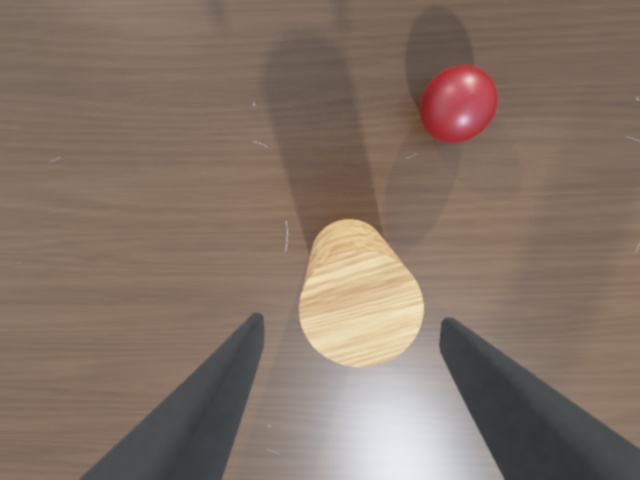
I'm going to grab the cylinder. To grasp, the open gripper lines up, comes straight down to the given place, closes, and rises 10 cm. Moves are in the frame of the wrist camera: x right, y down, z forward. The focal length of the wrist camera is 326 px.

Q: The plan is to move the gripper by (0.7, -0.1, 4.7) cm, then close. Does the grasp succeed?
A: Yes

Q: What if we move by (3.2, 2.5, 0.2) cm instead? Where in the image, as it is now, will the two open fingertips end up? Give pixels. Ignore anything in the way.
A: (342, 389) and (516, 394)

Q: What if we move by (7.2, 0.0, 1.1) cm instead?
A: (432, 322) and (596, 326)

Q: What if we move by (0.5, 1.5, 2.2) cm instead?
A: (281, 348) and (432, 352)

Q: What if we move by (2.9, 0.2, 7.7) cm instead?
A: (330, 300) and (441, 302)

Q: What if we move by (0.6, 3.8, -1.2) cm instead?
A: (274, 440) and (468, 447)
